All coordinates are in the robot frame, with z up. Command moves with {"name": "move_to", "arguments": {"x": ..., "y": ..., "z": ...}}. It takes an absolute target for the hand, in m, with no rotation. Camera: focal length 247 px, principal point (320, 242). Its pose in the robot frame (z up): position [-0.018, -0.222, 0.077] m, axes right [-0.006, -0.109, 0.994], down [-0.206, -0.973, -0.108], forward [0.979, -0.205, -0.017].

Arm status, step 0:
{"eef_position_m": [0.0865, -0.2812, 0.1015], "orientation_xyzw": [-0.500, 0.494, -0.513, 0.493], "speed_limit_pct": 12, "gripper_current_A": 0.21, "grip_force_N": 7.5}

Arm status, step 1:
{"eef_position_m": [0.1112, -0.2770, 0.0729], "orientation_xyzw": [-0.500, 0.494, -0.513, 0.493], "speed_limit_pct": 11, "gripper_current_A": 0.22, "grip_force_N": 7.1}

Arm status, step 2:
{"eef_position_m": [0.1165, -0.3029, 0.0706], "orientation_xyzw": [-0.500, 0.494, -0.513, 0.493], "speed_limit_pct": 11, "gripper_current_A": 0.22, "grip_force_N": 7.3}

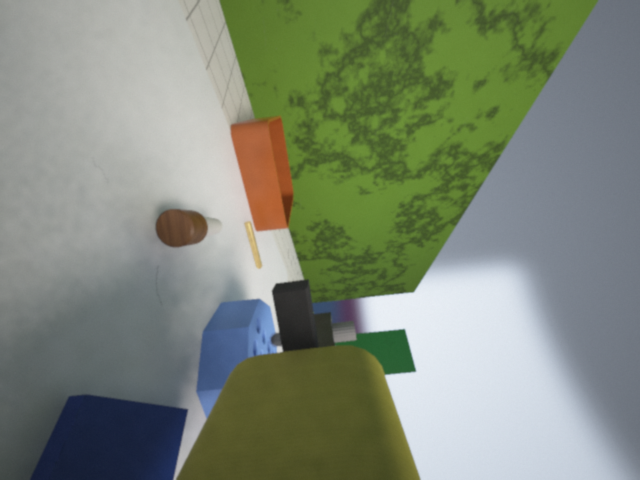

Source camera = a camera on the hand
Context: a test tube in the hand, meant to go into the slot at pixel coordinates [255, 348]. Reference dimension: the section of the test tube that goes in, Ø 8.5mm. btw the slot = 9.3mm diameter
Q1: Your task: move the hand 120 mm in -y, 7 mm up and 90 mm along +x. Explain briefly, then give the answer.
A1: Now at [0.1165, -0.3029, 0.0706]
Move by [0.0900, -0.1200, 0.0070]
x: 0.1165 + 0.0900 = 0.2065
y: -0.3029 - 0.1200 = -0.4229
z: 0.0706 + 0.0070 = 0.0776
Final answer: {"name": "move_to", "arguments": {"x": 0.2065, "y": -0.4229, "z": 0.0776}}

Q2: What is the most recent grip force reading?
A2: 7.3 N
